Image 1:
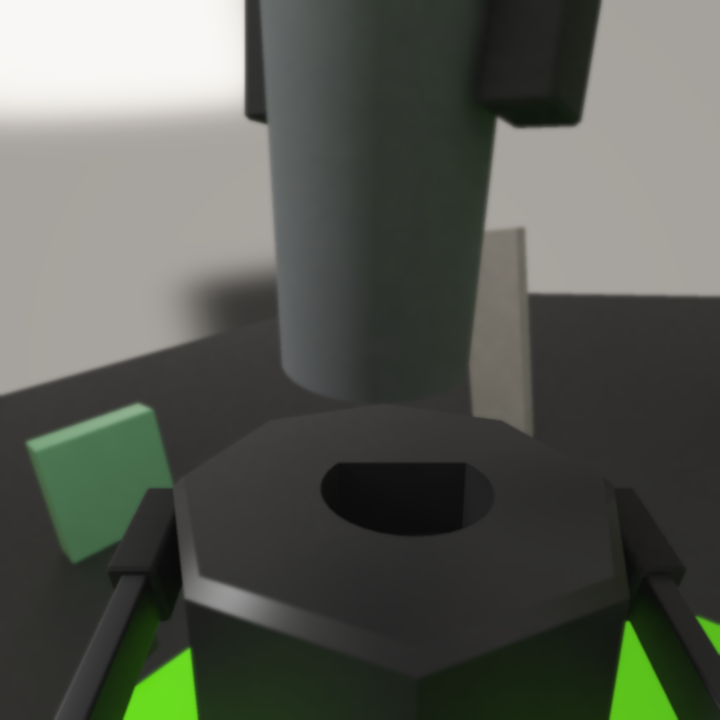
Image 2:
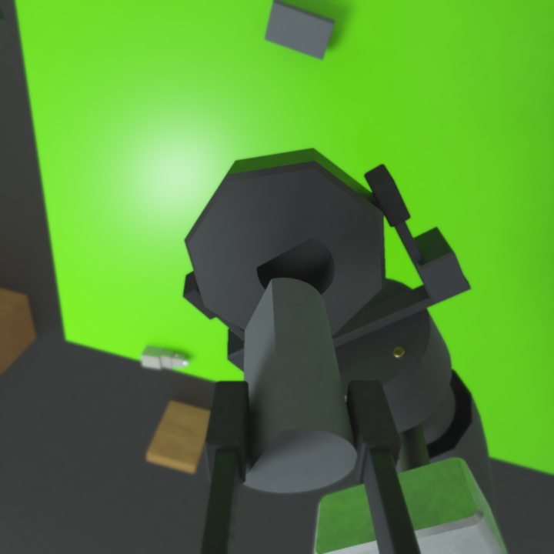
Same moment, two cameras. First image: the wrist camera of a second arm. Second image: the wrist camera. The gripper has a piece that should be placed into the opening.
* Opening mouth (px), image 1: [406, 485]
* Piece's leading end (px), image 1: [374, 357]
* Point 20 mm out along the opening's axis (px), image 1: [409, 368]
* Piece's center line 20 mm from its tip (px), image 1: [378, 223]
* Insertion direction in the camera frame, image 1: [0.00, 0.97, 0.26]
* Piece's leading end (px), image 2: [281, 312]
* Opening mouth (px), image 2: [295, 270]
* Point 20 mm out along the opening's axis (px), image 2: [294, 300]
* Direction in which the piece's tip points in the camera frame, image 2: [-0.05, -0.62, 0.79]
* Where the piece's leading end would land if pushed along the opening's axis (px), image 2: [283, 277]
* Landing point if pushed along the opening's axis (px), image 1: [373, 487]
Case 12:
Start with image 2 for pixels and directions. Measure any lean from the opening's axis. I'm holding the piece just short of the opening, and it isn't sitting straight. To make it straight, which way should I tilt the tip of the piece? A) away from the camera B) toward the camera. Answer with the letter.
A
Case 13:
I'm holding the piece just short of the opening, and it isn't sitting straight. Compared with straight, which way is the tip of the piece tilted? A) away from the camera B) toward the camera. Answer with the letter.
B
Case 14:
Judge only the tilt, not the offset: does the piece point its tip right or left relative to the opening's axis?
Left
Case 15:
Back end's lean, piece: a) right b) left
a
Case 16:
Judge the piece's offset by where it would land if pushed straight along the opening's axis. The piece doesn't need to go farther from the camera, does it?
No, it doesn't.
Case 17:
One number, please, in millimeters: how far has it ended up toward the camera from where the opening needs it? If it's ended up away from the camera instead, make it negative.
-3.5 mm
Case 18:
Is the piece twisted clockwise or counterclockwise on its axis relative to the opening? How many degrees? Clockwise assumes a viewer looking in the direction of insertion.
35.0° counterclockwise
